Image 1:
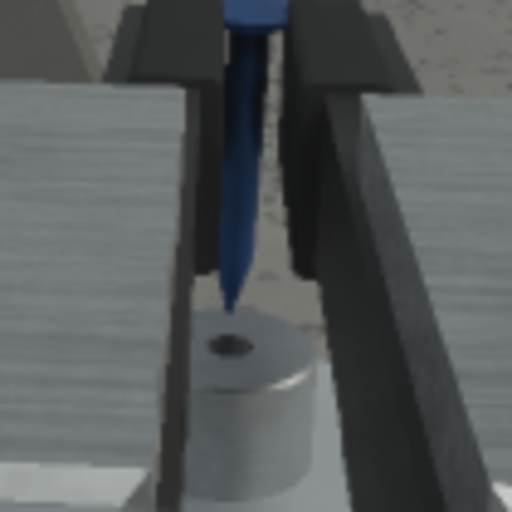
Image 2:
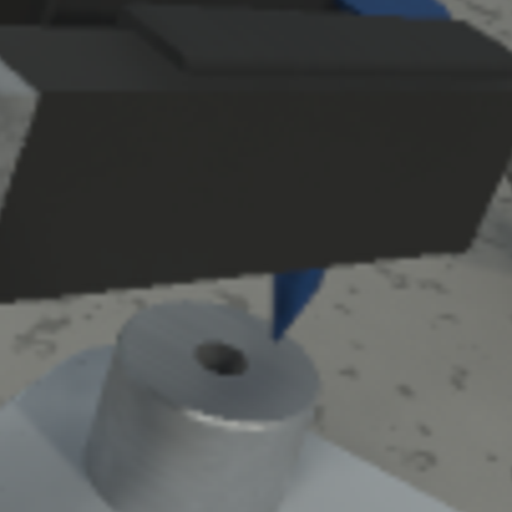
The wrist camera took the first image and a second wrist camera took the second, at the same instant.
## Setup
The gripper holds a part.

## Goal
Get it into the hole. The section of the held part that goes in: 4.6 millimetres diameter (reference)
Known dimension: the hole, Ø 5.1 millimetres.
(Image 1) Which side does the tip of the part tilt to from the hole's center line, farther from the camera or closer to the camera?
farther

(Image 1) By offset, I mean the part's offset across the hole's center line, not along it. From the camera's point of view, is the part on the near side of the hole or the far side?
The far side.

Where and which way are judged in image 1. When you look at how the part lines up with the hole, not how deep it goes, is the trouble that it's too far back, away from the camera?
Yes

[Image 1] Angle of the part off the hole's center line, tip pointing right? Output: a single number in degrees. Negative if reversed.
-2

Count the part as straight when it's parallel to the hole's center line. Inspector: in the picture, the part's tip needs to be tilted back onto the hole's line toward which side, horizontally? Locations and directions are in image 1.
Right
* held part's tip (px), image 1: (229, 313)
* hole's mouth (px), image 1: (229, 346)
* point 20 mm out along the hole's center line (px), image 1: (237, 173)
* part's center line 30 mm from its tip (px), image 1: (247, 59)
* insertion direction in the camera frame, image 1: [-0.02, 0.95, 0.32]
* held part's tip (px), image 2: (275, 339)
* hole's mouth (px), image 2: (221, 358)
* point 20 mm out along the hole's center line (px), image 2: (284, 169)
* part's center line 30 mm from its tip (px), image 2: (373, 59)
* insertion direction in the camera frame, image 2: [-0.29, 0.87, 0.39]
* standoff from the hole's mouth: 0.6 mm
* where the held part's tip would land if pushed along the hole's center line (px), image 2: (273, 344)
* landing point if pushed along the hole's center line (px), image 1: (229, 318)
